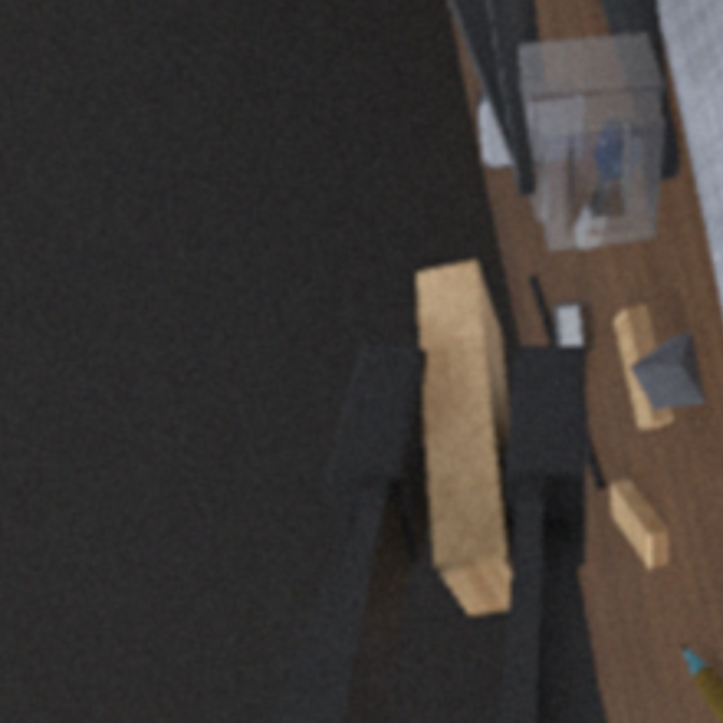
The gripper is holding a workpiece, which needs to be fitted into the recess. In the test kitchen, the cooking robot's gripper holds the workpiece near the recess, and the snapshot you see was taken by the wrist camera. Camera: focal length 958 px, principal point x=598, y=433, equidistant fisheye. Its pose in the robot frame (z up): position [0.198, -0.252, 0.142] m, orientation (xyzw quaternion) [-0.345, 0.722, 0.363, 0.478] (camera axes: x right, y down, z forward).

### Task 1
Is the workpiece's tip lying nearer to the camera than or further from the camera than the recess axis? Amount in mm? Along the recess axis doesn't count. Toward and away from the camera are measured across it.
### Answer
2.2 mm nearer
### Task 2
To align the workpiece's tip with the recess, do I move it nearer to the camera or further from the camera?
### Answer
further
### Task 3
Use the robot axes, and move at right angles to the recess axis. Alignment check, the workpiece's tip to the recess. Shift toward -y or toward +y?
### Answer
-y
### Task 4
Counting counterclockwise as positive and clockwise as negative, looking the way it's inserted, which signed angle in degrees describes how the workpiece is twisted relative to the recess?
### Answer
7.0°
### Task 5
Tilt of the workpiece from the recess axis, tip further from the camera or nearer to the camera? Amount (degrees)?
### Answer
1.9° further
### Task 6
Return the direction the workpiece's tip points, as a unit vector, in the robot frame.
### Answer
[0.99, 0.03, -0.17]
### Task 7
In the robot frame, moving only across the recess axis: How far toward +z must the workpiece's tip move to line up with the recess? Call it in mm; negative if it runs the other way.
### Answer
-26.6
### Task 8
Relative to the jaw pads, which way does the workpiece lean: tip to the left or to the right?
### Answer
left
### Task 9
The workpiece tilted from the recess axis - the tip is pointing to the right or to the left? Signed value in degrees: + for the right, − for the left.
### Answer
+1.2
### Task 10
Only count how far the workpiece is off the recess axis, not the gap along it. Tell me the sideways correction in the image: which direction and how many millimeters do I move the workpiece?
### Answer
Right, 27.0 mm
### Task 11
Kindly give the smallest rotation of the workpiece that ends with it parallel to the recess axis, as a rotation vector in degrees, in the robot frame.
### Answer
[0, -2, -2]
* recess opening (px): x=603, y=190
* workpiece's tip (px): x=460, y=300
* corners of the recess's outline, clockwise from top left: x=575, y=155, x=633, y=148, x=629, y=223, x=575, y=230
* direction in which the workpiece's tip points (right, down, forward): [-0.15, -0.85, 0.51]
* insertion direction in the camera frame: [-0.17, -0.86, 0.48]
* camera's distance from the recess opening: 17.1 cm
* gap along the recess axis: 20.6 mm
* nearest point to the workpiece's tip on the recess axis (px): x=624, y=280
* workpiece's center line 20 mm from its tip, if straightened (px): x=472, y=405
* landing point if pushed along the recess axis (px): x=450, y=208
